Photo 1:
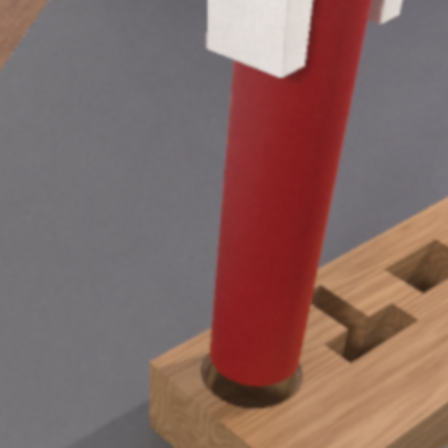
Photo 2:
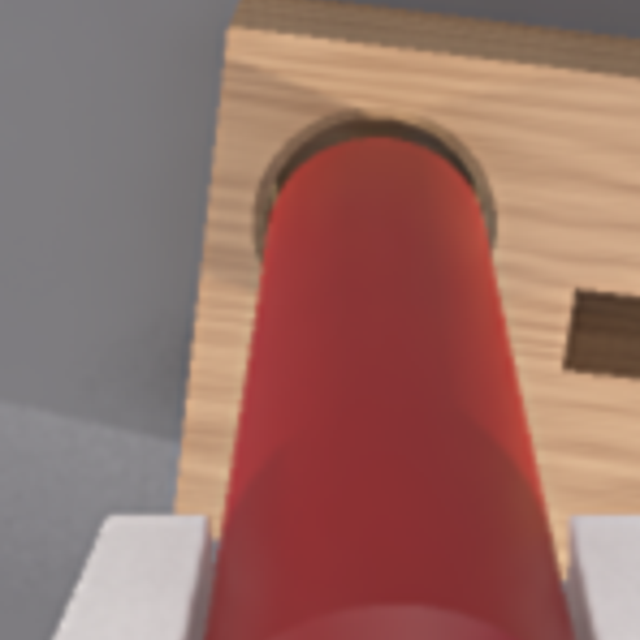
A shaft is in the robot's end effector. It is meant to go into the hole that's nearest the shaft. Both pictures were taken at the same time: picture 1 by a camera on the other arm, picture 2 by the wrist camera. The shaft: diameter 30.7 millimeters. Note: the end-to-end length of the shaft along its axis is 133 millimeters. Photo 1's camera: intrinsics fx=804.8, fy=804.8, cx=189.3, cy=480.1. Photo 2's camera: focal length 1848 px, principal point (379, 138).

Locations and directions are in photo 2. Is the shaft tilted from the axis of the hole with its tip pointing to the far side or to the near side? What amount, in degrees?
Near side, 1 degree
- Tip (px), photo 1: (253, 358)
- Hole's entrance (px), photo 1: (251, 372)
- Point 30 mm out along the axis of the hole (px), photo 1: (260, 302)
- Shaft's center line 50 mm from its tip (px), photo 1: (272, 230)
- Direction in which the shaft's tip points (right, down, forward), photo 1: [-0.04, 0.63, 0.77]
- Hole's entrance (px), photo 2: (374, 225)
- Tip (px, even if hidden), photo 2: (376, 238)
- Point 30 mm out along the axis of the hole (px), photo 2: (374, 292)
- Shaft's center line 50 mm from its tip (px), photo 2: (380, 371)
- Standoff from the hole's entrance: 6.2 mm
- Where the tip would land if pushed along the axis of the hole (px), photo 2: (376, 225)
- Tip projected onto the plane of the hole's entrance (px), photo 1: (252, 372)
